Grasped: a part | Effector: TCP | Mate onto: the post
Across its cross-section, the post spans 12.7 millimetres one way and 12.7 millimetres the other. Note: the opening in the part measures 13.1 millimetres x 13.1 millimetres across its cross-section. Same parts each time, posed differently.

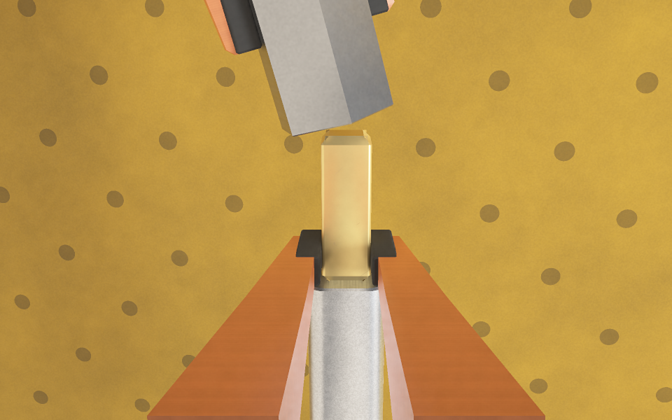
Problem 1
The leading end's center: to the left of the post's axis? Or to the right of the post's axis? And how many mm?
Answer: 2.4 mm left
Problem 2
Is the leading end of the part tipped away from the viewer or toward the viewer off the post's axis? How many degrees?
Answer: 0.7° away
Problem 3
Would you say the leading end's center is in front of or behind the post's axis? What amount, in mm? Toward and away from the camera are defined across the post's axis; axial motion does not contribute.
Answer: 2.0 mm in front
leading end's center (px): (336, 117)
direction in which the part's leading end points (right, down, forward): [0.26, 0.92, 0.30]

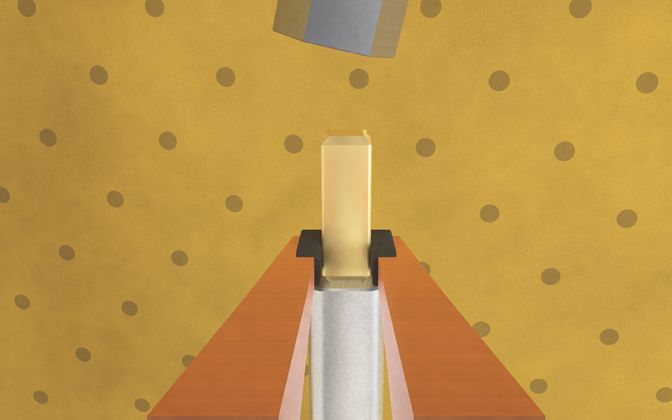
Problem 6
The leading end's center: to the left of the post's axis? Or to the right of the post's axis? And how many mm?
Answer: 3.0 mm left
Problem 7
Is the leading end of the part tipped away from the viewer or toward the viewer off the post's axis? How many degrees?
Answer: 1.2° away
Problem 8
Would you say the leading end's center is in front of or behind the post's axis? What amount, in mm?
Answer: 4.3 mm in front
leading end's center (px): (334, 44)
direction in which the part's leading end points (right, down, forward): [-0.22, 0.93, 0.30]

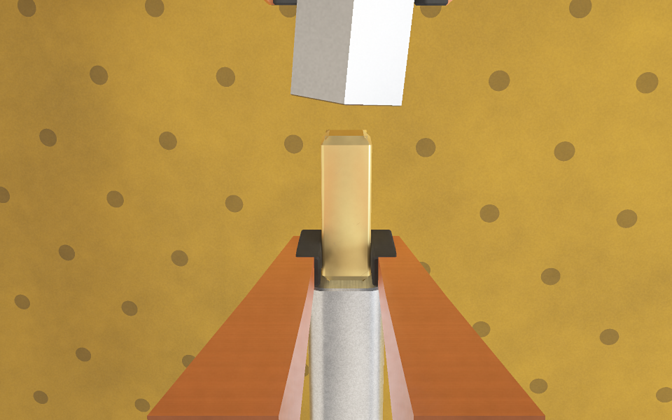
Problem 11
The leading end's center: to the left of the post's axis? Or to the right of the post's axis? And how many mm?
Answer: 0.2 mm right
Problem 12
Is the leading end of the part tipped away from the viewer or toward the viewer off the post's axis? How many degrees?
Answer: 0.3° away
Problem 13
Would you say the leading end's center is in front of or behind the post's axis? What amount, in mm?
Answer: 5.0 mm in front
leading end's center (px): (347, 96)
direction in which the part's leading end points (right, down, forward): [-0.10, 0.95, 0.30]

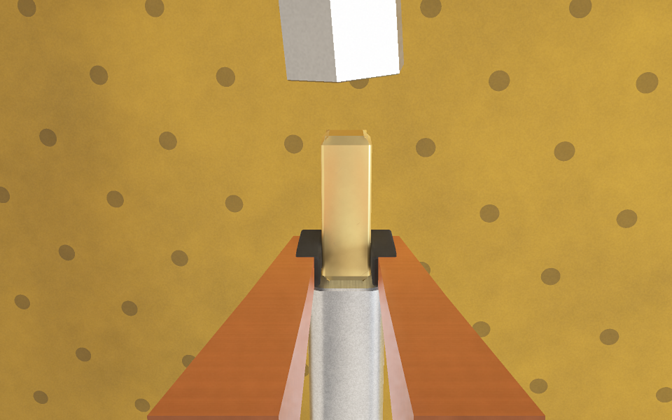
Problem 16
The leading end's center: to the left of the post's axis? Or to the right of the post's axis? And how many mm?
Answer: 0.3 mm right
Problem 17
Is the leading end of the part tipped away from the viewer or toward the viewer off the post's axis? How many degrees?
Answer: 2.8° away
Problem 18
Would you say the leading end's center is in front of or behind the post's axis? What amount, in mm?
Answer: 6.9 mm in front
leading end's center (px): (347, 72)
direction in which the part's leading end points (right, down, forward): [0.08, 0.94, 0.34]

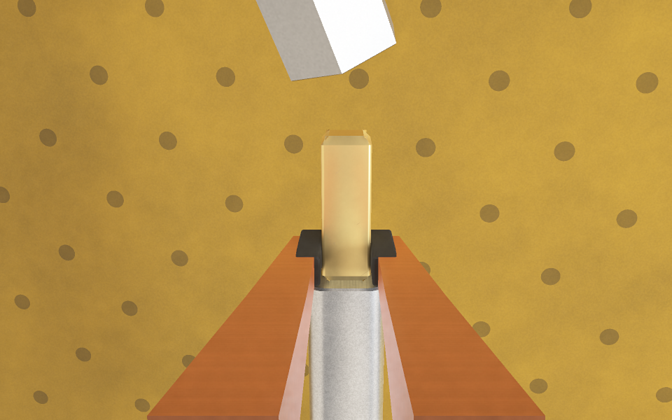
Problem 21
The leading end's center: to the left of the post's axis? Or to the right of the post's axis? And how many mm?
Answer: 0.6 mm left
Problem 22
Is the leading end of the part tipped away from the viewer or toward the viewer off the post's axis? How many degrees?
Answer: 14.5° away
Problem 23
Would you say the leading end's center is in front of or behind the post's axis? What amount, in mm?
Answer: 3.9 mm in front
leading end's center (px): (343, 53)
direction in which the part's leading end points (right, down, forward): [0.35, 0.80, 0.49]

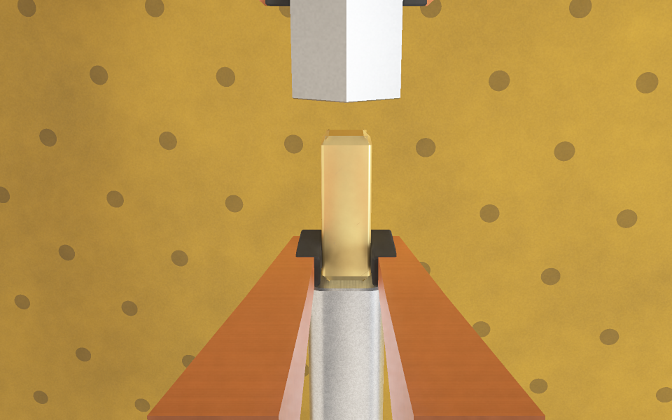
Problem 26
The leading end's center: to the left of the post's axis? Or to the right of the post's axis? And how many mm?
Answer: 0.0 mm
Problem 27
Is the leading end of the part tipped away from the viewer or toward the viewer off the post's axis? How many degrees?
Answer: 0.0°
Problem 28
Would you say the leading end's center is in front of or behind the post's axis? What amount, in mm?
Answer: 0.0 mm
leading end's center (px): (346, 95)
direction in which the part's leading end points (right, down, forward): [0.00, 0.96, 0.29]

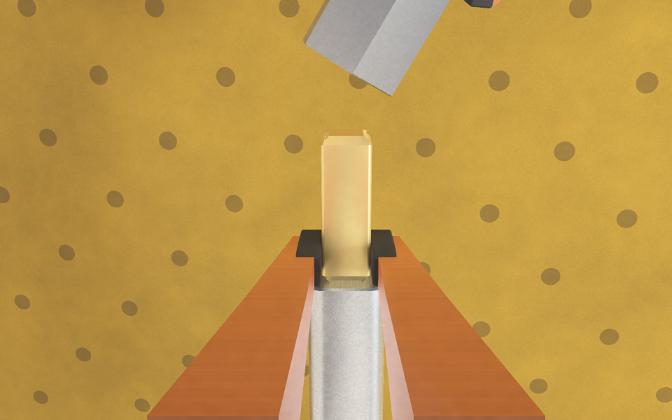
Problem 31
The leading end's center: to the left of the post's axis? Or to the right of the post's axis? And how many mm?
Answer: 0.2 mm left
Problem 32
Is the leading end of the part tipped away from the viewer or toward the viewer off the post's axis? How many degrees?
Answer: 2.4° toward
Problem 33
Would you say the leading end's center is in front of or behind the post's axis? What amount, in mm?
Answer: 12.1 mm behind
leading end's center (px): (345, 68)
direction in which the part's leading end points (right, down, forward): [-0.51, 0.83, 0.22]

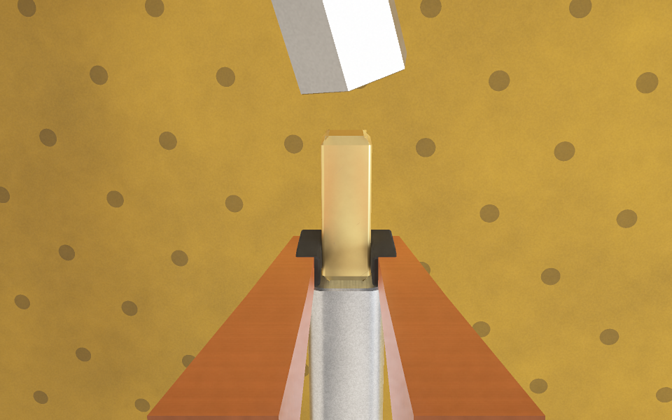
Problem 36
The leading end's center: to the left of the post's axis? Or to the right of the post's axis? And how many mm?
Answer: 2.3 mm right
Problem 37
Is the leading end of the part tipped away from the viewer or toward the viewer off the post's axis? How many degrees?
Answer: 9.0° away
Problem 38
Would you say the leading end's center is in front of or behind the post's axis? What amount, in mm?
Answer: 0.7 mm behind
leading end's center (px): (355, 74)
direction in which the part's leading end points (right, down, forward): [0.27, 0.87, 0.42]
